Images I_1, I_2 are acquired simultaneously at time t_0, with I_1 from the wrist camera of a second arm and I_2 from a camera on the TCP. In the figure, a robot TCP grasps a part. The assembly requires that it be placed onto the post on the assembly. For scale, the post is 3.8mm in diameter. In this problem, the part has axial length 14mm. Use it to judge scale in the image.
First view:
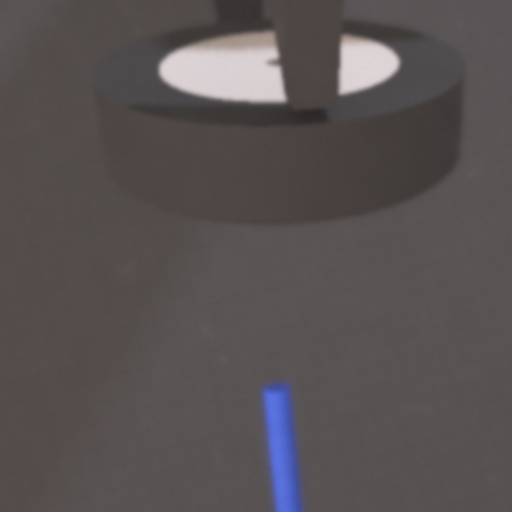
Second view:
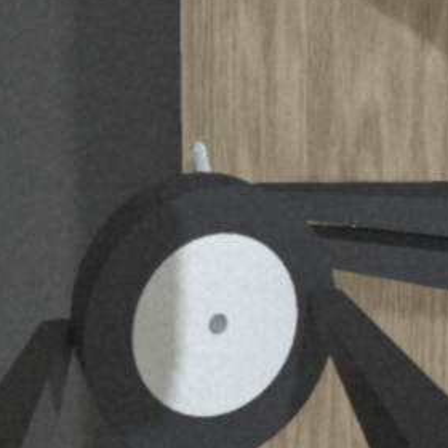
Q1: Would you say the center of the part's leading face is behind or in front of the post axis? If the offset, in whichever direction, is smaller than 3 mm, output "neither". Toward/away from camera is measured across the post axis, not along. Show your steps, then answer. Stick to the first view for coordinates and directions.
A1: The first view: leading end at [281, 147], post at [276, 387]
The second view: leading end at [193, 297], post at [223, 258]
Let g be the gap along the axis, d the offset away from the first view's camera, and s the offset to the right in the first view
s ≈ 4.5 mm
In the first view it looks 36.1 mm out along the axis: 0.95 g + 0.33 d - 0.01 s = 36.1
In the second view it looks -8.2 mm across the axis (right is positive): -0.96 d + 0.29 s = -8.2
Solving: g = 34.6 mm, d = 9.9 mm
Answer: behind

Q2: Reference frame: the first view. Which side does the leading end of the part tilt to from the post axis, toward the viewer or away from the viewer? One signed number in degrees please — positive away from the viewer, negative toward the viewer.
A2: 18

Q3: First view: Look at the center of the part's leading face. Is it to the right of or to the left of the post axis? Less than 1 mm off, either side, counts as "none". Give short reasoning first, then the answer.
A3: Leading end at [281, 147], post at [276, 387]
Gap along the axis ≈ 34.8 mm
Pushed straight on, it lands at [303, 363]
Its miss has a component of 28.9 px to the right
Scale that way ≈ 6.47 px/mm
Offset = 28.9 / 6.47 = 4.5 mm
Answer: right

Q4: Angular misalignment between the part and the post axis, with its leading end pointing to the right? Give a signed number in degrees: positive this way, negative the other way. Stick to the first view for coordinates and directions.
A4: -3
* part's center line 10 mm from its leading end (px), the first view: [279, 86]
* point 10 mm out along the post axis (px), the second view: [226, 273]
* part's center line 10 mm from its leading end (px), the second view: [211, 316]
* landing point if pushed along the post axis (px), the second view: [187, 239]

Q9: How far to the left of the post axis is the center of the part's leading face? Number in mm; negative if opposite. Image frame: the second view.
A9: 8.6

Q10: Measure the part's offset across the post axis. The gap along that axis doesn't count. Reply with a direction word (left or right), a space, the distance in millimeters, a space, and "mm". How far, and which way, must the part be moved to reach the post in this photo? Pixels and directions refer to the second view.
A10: right 8.6 mm
